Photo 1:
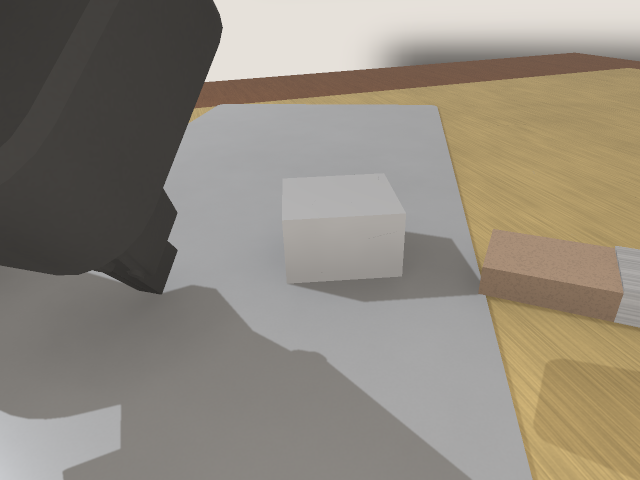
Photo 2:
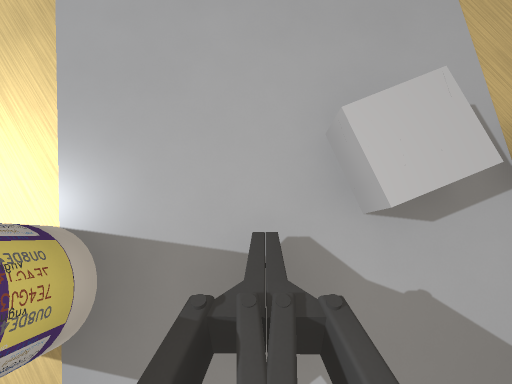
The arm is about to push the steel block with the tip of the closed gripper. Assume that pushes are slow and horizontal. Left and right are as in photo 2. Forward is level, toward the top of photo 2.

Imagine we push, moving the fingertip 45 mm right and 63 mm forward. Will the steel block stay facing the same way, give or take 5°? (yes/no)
no

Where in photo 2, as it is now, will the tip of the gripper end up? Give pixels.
(357, 115)

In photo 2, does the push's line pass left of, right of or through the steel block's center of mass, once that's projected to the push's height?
Left of it

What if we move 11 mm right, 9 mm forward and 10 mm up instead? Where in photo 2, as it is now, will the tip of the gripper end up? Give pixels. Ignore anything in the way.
(291, 227)

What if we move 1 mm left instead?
(263, 248)

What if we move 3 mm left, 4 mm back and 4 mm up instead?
(259, 258)
